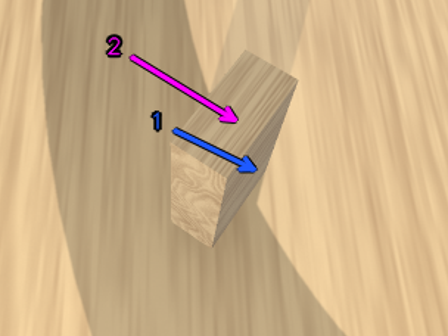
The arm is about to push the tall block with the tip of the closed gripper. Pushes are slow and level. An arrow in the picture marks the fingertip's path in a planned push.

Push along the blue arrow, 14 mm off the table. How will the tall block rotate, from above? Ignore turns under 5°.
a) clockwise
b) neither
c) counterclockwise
a

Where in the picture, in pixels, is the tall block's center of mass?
(226, 159)
